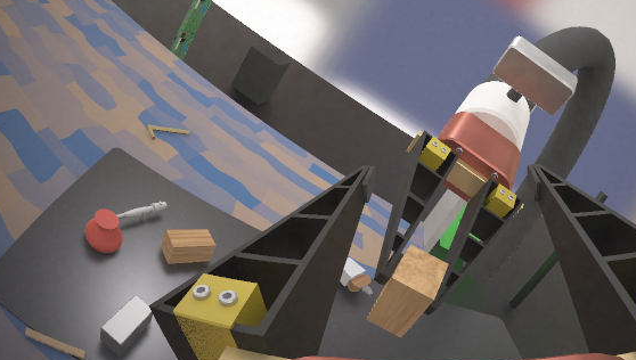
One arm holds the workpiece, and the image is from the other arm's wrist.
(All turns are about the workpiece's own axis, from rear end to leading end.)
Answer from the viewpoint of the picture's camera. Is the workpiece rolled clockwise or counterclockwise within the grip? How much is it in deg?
Counterclockwise, 7°
